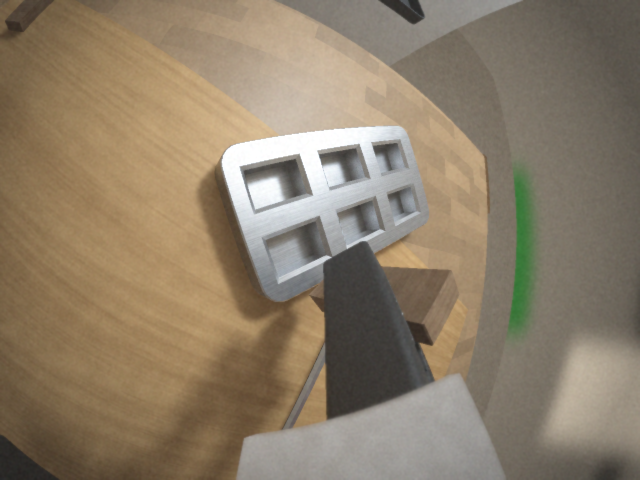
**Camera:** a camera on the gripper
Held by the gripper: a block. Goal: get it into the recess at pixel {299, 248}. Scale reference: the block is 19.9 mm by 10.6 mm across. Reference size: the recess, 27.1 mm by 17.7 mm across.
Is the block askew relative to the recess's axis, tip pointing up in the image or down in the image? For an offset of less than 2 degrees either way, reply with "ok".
ok

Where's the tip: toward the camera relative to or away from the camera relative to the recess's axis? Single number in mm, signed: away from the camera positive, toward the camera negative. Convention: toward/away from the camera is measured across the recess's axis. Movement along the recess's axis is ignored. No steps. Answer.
+11

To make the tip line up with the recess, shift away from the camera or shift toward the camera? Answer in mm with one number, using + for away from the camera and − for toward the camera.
-11

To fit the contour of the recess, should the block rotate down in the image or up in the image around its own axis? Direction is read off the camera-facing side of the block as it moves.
Up
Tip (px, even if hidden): [329, 287]
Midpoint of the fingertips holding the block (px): [369, 292]
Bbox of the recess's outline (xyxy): [267, 220, 328, 278]
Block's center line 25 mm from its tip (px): [370, 295]
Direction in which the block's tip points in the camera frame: [-0.56, 0.03, 0.83]
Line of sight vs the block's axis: 37 degrees
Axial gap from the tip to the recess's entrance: 11 mm
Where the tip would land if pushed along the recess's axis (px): [316, 284]
